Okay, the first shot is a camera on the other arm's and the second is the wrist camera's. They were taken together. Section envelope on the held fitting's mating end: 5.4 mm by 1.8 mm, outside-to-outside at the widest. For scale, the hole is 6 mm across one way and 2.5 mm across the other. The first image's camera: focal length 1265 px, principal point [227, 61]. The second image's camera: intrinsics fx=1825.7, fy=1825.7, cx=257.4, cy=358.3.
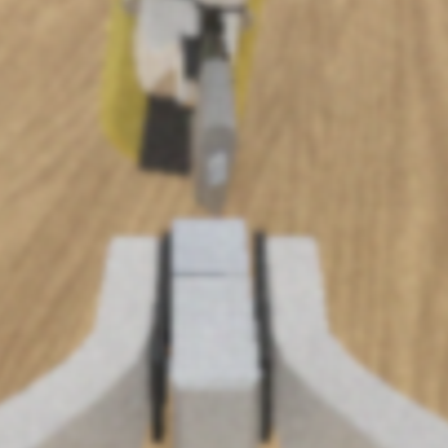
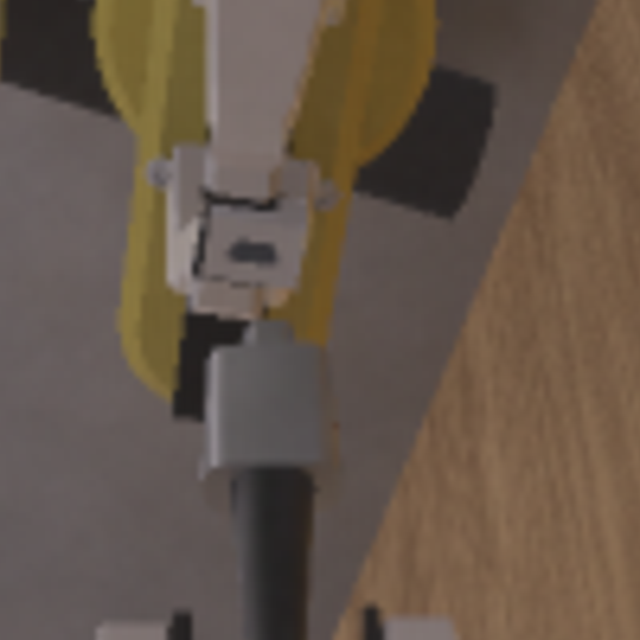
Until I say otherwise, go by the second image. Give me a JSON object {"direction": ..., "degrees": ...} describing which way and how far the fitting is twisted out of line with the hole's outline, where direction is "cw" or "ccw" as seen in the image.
{"direction": "ccw", "degrees": 9.3}
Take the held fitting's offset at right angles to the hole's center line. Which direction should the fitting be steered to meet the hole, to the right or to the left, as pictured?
It should be steered to the left.
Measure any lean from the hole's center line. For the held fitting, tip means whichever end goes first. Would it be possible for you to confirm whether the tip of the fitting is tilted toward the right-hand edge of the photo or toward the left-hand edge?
It is tilted toward the left-hand edge.
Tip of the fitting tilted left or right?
Left
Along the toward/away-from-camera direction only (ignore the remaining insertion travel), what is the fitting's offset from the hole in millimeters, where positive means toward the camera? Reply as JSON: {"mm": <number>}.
{"mm": -1}
